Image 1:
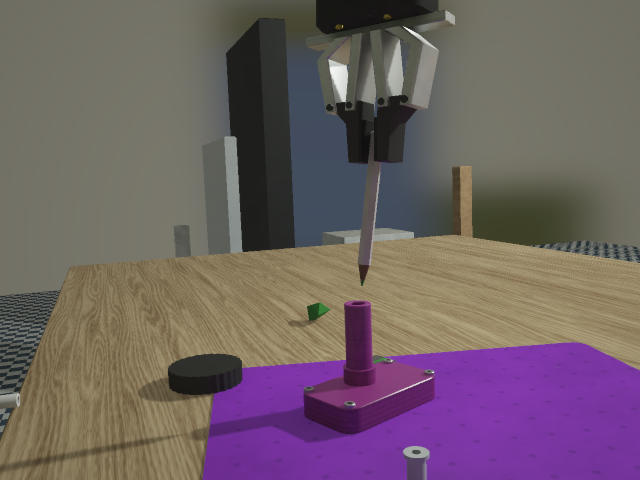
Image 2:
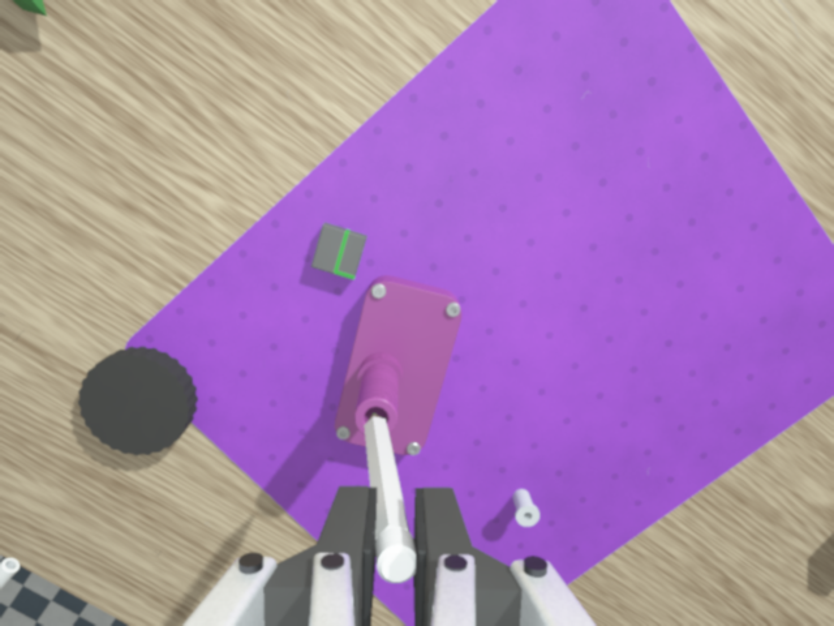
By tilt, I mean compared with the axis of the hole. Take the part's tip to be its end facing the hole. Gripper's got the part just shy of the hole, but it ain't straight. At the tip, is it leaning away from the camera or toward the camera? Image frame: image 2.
Away
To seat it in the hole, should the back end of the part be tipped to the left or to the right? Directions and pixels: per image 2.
left
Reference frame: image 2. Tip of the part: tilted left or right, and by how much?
Left by 5°
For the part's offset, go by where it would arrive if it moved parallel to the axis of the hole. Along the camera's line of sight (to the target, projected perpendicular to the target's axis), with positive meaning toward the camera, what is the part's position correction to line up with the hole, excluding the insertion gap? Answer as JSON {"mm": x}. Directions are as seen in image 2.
{"mm": -6}
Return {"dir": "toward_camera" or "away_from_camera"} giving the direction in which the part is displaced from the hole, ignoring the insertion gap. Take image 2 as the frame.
{"dir": "toward_camera"}
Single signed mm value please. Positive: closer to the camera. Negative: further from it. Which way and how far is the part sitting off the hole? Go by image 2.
6
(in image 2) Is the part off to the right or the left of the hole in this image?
The left
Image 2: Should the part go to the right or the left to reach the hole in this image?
The right
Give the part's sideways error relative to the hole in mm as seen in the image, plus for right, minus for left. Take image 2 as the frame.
-1 mm
